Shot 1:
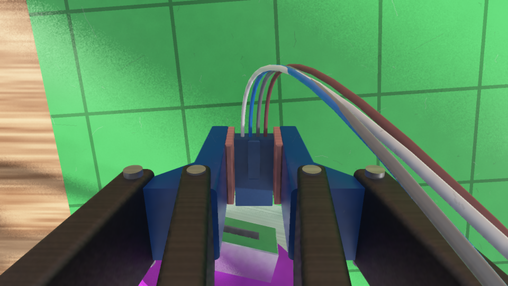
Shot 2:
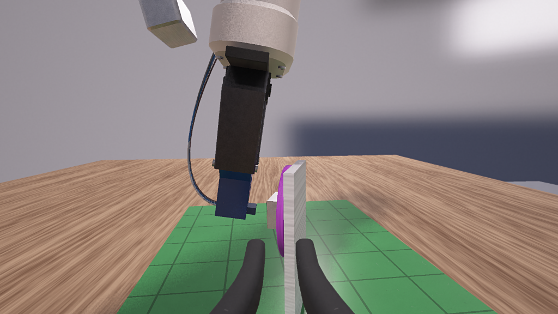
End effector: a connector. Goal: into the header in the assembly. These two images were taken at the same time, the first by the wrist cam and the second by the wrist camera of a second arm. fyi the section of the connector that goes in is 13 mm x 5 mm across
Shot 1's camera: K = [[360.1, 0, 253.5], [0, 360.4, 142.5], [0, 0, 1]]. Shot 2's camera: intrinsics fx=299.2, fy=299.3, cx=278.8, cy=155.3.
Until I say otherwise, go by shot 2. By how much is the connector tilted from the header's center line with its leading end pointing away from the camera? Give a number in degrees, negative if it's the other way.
16
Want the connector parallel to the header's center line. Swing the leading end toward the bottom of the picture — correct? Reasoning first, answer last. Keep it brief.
Leading end at (256, 209)
10 mm back along its center line: (242, 207)
If it were straight, that would be at (243, 208)
The difference has a component of 1.2 px toward the top of the picture
At about 1.38 px/mm, that's 1.2 / 1.38 = 0.9 mm
Its rear end leans asin(0.9 / 10) = 5° that way, so its leading end points toward the bottom of the picture
=> No
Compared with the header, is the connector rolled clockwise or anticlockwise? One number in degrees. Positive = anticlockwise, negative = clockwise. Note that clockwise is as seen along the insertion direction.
2
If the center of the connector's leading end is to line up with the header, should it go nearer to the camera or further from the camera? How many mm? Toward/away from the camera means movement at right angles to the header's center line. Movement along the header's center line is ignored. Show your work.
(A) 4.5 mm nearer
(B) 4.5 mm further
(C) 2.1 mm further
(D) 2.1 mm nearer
Shot 2: leading end at (256, 209), header at (271, 209)
Shot 1: leading end at (254, 202), header at (241, 232)
Let g be the gap along the axis, d the offset away from shot 2's camera, and s the offset downward in shot 2
s ≈ 0.5 mm
In shot 2 it looks 11.0 mm out along the axis: 0.98 g - 0.22 d = 11.0
In shot 1 it looks 1.8 mm across the axis (right is positive): 0.93 d - 0.36 s = 1.8
Solving: g = 11.7 mm, d = 2.1 mm
=> D
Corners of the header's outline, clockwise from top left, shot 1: (223, 224), (259, 232), (259, 239), (222, 231)
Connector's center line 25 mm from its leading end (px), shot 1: (254, 137)
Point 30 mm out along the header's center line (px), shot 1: (261, 154)
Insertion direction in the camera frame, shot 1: [-0.24, 0.94, 0.24]
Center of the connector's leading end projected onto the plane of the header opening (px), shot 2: (271, 209)
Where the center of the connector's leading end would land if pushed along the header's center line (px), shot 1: (246, 231)
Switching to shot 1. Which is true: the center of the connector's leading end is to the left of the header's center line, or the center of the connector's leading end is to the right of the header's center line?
Right
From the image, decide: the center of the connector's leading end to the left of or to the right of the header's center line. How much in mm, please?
Right, 1.8 mm
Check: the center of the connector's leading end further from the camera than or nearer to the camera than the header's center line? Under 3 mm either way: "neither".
neither
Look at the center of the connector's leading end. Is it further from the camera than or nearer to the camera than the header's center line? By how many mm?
Further, 1.3 mm
